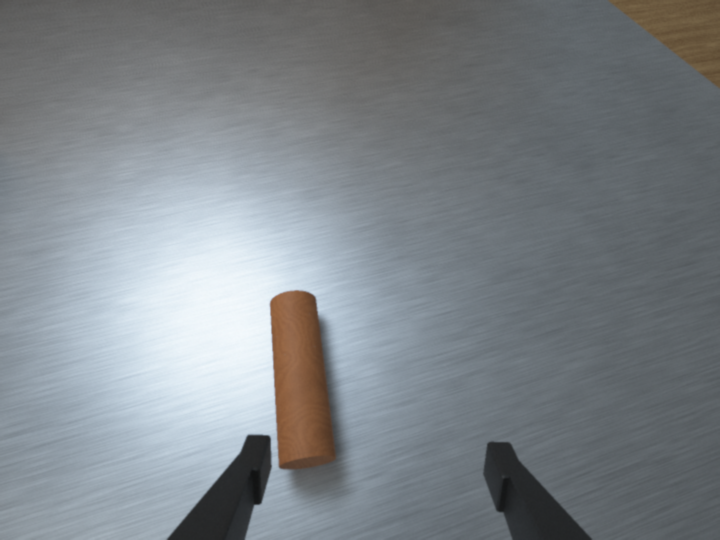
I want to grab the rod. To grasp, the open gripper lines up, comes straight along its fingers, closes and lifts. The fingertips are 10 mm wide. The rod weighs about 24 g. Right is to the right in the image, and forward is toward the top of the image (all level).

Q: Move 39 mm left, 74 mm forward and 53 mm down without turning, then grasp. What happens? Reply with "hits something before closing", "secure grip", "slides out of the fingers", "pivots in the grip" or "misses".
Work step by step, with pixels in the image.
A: Open fingertips: [227, 316] and [357, 320]
Their height above the table: 20 mm
Way in: clear.
The fingers overlap it by 13 mm from their tips.
Width at the pads: 23 mm
Once gripped, the pads press on it about 20° from head-on.
Weight: about 24 g
Center of mass: [299, 374]
The pads can hold that.
Answer: secure grip

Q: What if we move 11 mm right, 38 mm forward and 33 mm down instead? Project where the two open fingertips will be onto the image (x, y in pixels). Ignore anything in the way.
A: [319, 371] and [475, 375]

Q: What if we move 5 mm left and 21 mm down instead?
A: [267, 463] and [455, 468]

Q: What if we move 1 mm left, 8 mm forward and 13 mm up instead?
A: [265, 412] and [489, 419]

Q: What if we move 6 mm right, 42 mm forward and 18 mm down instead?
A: [306, 347] and [471, 352]
